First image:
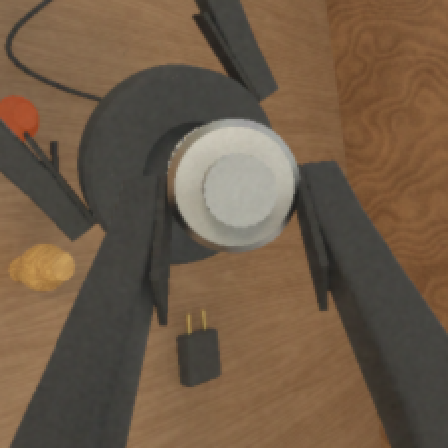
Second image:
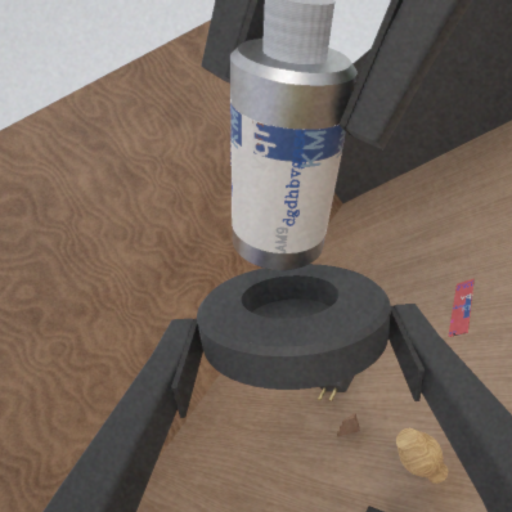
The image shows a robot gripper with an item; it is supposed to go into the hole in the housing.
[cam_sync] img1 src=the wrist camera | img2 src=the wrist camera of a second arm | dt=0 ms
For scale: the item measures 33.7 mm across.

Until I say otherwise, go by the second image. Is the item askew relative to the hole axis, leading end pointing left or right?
Left

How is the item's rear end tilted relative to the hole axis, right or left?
Right

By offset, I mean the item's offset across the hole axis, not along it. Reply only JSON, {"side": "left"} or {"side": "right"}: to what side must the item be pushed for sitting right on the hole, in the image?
{"side": "right"}

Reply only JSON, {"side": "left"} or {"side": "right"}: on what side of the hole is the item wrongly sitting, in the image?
{"side": "left"}

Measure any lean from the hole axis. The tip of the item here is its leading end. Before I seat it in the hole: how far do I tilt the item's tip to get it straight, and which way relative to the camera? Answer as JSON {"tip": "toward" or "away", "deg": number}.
{"tip": "toward", "deg": 19}

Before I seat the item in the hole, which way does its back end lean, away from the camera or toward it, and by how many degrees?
Toward the camera, by 19 degrees.

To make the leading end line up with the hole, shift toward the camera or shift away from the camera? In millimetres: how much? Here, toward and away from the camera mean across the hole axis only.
4.8 mm away

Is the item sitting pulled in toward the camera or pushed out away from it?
Pulled in toward the camera, 4.8 mm.
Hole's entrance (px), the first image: (194, 173)
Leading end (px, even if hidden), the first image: (217, 173)
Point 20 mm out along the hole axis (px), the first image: (213, 186)
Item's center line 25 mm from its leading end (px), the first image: (223, 177)
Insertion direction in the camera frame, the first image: [-0.41, -0.25, 0.88]
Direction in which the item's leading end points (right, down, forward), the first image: [-0.11, -0.08, 0.99]
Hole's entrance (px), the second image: (290, 294)
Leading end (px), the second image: (277, 244)
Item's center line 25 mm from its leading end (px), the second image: (283, 183)
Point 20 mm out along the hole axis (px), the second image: (286, 248)
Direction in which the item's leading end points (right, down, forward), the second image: [-0.11, 0.69, 0.72]
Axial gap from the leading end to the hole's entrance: 23.5 mm
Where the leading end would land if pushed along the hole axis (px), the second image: (282, 300)
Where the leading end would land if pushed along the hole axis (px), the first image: (194, 158)

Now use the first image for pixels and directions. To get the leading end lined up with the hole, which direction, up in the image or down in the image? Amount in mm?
5.8 mm down

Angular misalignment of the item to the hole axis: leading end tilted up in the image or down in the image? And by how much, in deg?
11° down

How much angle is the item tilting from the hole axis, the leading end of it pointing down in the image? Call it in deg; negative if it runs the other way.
11

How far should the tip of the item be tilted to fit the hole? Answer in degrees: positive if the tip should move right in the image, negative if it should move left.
-17°

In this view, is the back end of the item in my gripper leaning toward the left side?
Yes
